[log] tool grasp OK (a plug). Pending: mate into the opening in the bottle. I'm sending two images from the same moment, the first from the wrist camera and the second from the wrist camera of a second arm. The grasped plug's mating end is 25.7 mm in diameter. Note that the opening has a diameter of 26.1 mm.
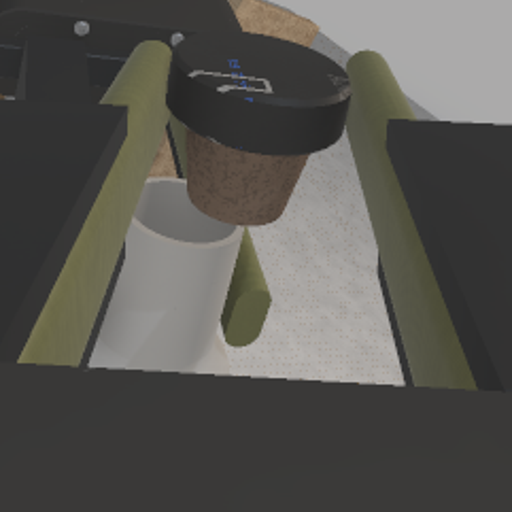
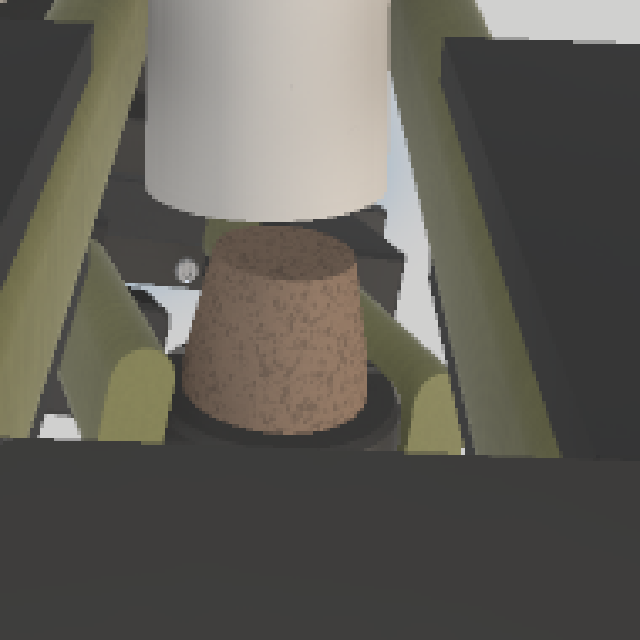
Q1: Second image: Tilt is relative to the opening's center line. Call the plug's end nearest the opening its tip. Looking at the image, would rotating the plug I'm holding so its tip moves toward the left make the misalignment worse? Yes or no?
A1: No
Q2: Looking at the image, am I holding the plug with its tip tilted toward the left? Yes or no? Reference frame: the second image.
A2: No
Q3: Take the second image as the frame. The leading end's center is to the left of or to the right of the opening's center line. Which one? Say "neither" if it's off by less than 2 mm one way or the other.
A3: right
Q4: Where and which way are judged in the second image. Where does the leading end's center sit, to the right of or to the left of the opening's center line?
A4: right
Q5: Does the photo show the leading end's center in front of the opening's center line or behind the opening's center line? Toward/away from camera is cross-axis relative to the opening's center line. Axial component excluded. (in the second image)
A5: behind
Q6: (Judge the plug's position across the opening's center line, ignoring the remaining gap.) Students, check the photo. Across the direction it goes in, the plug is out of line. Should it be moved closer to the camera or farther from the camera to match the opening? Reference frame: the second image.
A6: Closer
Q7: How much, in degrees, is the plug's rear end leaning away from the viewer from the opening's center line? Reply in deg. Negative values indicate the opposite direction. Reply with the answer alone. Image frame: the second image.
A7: 1
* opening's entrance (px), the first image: (183, 210)
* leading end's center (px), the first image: (236, 197)
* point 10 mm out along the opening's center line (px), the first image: (192, 170)
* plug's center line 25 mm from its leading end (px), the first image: (259, 83)
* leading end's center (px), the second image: (284, 251)
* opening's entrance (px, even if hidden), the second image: (266, 181)
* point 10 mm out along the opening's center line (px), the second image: (265, 263)
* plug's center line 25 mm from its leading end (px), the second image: (270, 429)
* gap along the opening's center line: 16.4 mm
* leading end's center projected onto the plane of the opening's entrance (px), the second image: (286, 133)
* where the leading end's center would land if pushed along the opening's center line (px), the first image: (216, 269)
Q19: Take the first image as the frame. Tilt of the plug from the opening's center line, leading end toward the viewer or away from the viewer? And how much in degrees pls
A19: away, 2°
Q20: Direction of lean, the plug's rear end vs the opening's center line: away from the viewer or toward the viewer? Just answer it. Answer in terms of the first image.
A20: toward
